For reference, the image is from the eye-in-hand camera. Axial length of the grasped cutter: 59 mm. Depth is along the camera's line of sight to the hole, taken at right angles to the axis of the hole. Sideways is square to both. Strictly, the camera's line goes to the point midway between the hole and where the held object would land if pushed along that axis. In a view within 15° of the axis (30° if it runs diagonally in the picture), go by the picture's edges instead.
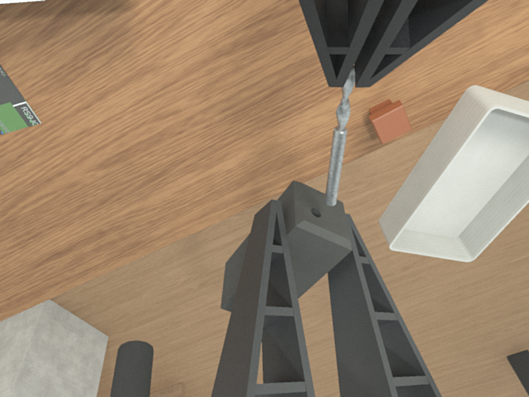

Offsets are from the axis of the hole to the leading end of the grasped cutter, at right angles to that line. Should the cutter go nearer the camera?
No
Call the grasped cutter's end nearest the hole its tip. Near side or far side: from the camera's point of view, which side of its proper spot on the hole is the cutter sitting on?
Near side
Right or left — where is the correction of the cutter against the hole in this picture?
Left
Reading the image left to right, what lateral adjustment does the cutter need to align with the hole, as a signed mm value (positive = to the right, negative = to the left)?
-1.1 mm
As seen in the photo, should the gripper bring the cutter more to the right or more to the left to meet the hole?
It should bring it more to the left.
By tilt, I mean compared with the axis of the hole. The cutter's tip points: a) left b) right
b
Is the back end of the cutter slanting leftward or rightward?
It slants leftward.
